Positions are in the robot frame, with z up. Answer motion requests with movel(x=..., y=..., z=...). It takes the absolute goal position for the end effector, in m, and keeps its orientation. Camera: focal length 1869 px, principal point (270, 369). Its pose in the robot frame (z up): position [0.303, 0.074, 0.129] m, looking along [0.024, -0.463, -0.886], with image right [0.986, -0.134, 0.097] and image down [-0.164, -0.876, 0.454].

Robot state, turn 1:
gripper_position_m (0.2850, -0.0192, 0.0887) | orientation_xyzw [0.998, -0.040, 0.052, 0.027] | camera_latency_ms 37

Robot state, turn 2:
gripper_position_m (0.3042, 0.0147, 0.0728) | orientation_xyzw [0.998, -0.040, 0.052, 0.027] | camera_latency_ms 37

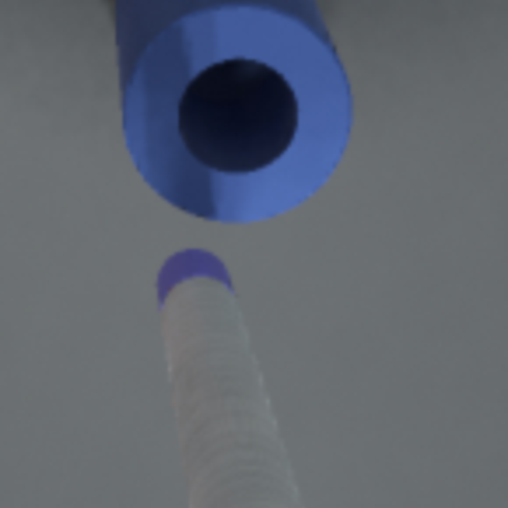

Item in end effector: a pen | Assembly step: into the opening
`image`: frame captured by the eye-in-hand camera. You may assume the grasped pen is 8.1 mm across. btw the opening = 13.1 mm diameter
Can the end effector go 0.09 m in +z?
movel(x=0.3042, y=0.0147, z=0.1628)
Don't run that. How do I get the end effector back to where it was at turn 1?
movel(x=0.2850, y=-0.0192, z=0.0887)
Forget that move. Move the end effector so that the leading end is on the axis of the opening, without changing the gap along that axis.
movel(x=0.3120, y=0.0312, z=0.0728)
